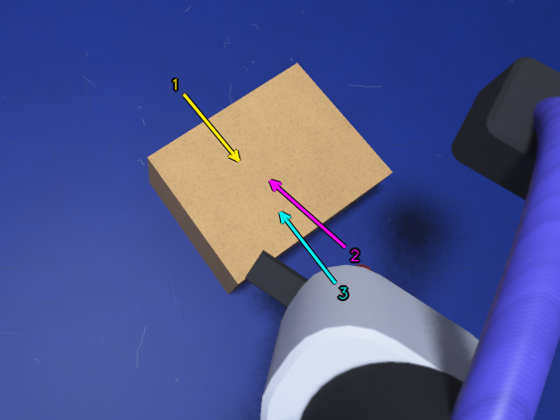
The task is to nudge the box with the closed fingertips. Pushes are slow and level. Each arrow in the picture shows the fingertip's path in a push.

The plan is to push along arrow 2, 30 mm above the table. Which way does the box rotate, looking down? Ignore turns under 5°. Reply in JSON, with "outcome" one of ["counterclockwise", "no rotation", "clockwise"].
{"outcome": "no rotation"}
